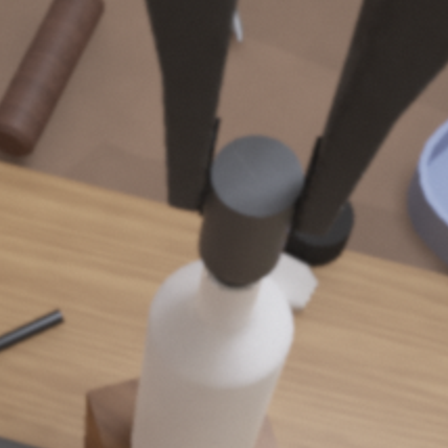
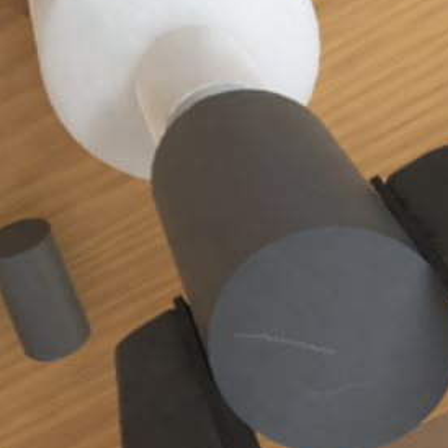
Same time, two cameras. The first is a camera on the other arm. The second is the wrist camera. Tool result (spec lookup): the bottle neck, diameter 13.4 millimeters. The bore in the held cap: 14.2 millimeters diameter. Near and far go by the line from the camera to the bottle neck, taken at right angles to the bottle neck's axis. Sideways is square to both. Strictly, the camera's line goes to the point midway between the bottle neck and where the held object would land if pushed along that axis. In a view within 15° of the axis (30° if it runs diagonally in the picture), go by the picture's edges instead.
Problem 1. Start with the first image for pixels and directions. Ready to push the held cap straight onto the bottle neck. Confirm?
Yes. It's lined up and straight, so guide it straight on.
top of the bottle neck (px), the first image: (235, 264)
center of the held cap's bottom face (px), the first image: (239, 247)
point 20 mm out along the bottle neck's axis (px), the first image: (246, 218)
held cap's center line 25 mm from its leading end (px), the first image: (255, 184)
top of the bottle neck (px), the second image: (228, 145)
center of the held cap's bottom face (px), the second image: (245, 178)
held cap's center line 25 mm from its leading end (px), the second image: (320, 317)
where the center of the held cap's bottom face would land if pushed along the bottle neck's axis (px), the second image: (228, 145)
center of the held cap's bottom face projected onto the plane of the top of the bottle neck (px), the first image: (235, 264)
